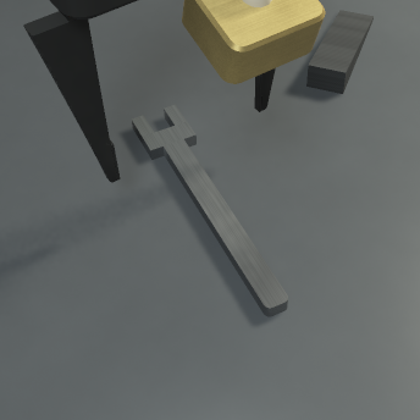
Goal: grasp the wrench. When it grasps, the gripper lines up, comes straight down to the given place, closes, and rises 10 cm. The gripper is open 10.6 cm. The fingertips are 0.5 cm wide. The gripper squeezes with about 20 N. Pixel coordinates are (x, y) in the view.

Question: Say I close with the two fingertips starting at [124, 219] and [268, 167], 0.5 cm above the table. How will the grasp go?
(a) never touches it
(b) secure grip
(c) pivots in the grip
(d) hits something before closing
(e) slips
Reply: b
